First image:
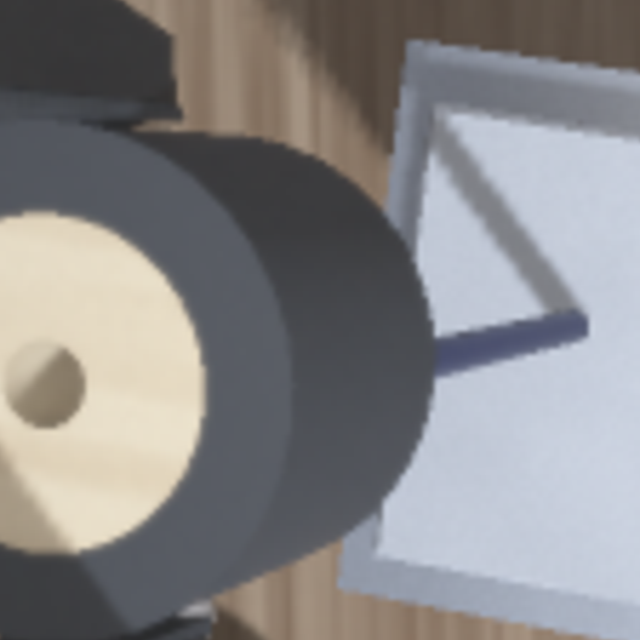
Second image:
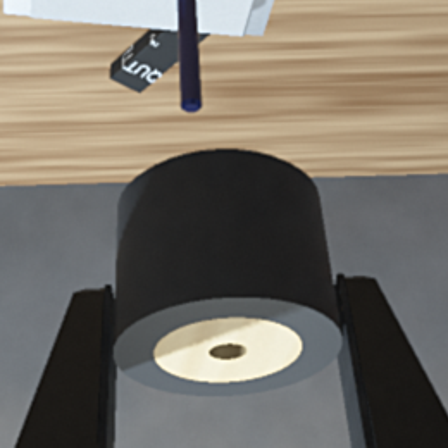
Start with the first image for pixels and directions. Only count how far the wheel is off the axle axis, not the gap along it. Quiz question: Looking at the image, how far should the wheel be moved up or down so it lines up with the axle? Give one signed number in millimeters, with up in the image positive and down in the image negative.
-3.4 mm

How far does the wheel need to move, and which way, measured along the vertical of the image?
3.4 mm toward the bottom

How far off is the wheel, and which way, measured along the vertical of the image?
3.4 mm toward the top
